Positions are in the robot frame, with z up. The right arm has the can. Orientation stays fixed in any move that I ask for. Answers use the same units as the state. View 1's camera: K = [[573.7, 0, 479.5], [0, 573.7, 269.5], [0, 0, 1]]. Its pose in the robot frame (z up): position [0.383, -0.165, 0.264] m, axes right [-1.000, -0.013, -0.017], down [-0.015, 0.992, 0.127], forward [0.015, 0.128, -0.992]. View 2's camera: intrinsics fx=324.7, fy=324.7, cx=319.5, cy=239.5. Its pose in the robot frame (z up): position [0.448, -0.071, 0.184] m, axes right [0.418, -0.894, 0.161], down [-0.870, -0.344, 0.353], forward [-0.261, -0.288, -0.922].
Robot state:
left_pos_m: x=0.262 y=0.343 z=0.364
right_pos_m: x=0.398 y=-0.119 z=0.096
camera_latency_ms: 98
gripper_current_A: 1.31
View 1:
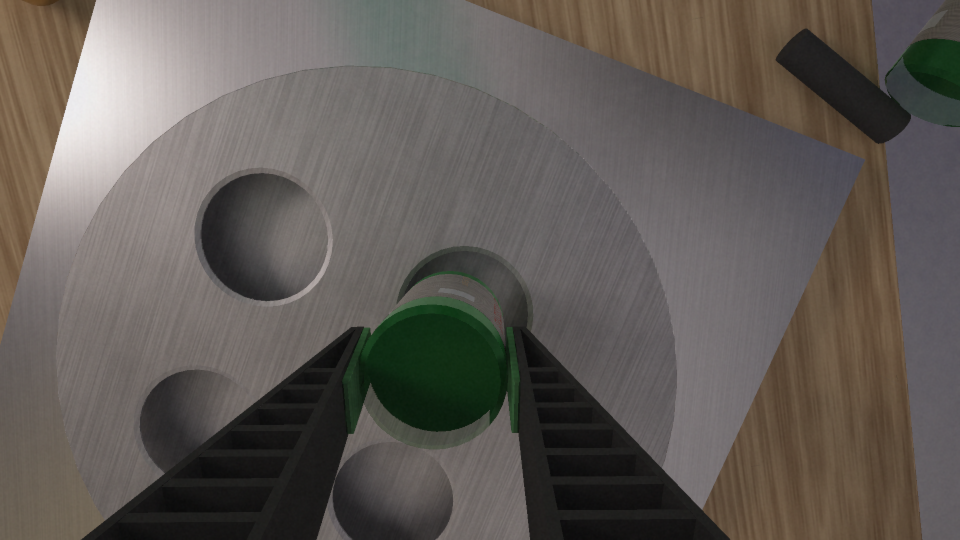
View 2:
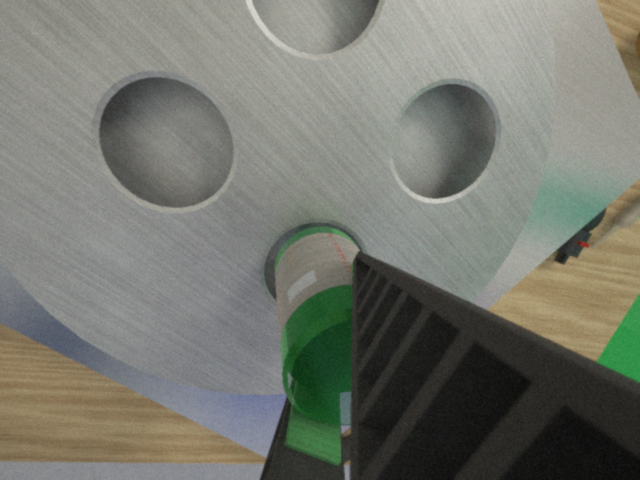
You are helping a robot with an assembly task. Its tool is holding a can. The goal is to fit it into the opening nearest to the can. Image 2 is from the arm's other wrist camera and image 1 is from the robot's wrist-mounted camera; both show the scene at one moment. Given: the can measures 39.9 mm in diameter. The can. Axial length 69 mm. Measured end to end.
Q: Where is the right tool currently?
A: x=0.398 y=-0.119 z=0.096

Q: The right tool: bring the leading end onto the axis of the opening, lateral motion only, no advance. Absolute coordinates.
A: x=0.393 y=-0.121 z=0.096

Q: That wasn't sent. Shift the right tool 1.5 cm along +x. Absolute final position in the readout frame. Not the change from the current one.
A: x=0.413 y=-0.119 z=0.096
